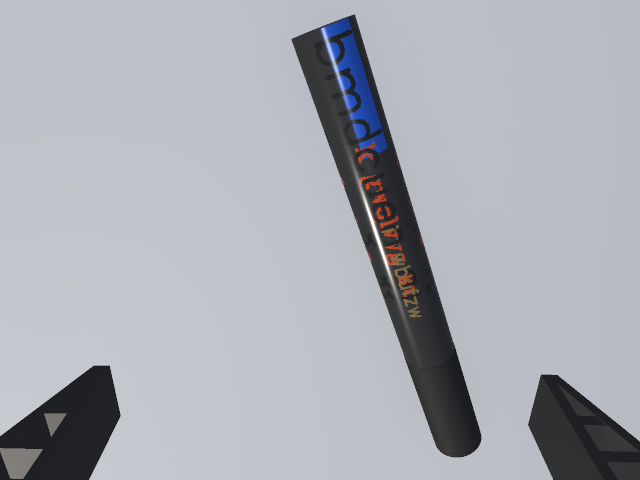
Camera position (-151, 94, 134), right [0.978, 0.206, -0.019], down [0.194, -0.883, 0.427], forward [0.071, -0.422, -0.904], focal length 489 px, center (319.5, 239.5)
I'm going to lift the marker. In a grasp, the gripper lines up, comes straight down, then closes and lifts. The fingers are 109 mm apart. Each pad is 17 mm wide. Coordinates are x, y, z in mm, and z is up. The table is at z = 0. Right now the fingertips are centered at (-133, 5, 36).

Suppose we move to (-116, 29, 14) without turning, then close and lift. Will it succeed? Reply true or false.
false

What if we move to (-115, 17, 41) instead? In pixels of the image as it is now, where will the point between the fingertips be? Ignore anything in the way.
(406, 383)
